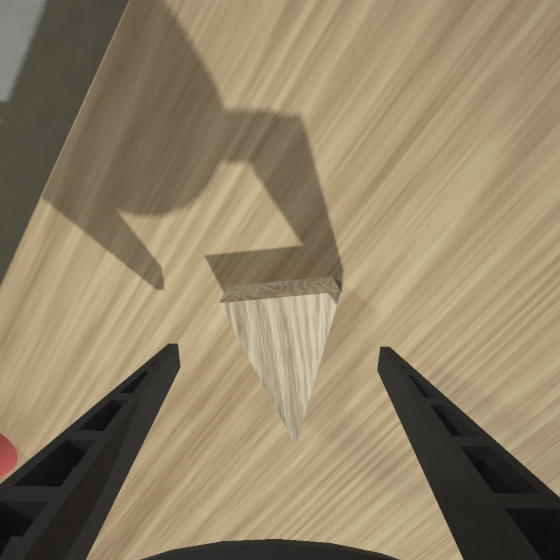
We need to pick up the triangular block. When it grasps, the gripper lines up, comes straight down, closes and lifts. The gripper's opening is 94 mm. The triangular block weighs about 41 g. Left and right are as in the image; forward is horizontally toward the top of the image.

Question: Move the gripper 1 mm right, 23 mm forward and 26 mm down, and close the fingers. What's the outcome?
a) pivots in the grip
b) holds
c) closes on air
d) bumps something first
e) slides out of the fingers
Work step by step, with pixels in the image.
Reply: Open fingertips: (192, 290) and (370, 293)
Their height above the table: 11 mm
Way in: clear.
The fingers overlap it by 14 mm from their tips.
Width at the pads: 58 mm
Once gripped, the pads press on it head-on.
Weight: about 41 g
Center of mass: (285, 340), 28 mm horizontally from the middle of where it's gripped
The pads can hold that.
Answer: b
